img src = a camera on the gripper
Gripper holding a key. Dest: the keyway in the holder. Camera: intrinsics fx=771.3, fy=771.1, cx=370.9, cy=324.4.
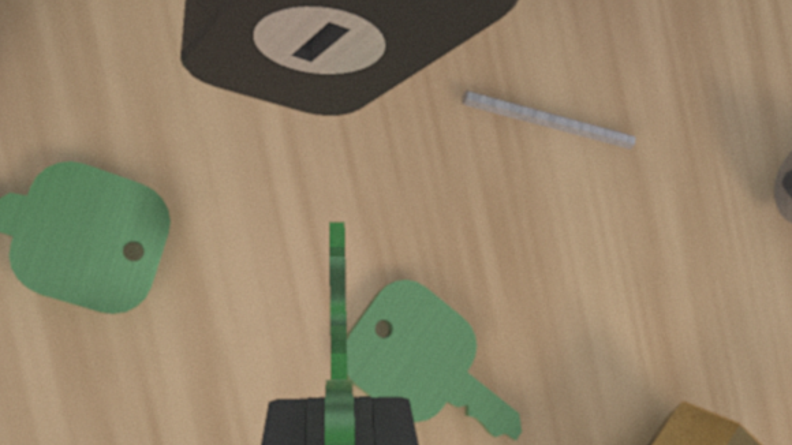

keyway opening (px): (319, 42)
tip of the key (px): (336, 224)
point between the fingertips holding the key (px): (339, 412)
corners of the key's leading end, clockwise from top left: (328, 222), (345, 221), (344, 226), (329, 227)
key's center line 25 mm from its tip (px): (339, 435)
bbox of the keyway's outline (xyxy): [290, 21, 351, 62]
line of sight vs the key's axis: 76°
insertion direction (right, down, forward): [0.04, -0.99, 0.14]
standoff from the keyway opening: 17.2 mm
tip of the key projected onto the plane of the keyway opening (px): (344, 88)
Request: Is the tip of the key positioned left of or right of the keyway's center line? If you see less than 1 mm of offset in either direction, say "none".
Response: right
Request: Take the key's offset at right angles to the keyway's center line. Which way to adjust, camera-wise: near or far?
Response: Near.
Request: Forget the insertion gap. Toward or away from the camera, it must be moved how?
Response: Toward the camera
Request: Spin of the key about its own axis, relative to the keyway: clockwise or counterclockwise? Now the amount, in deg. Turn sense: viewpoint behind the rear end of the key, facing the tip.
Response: counterclockwise, 30°
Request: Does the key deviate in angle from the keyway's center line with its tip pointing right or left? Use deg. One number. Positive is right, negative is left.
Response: -4
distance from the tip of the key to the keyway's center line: 11.1 mm
